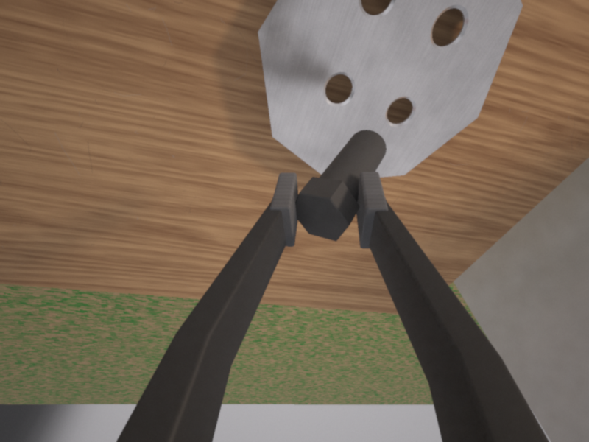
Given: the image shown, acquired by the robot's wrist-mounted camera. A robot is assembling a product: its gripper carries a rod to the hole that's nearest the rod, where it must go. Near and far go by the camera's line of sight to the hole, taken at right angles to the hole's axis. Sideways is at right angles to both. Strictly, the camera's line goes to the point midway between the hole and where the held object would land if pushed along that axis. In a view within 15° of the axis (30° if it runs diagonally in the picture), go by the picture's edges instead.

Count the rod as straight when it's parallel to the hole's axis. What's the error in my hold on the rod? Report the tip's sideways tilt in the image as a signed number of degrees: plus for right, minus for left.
29°
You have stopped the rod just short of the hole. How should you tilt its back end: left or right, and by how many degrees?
Right, 29°
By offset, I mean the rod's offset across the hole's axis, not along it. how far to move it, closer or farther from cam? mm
closer, 7.3 mm
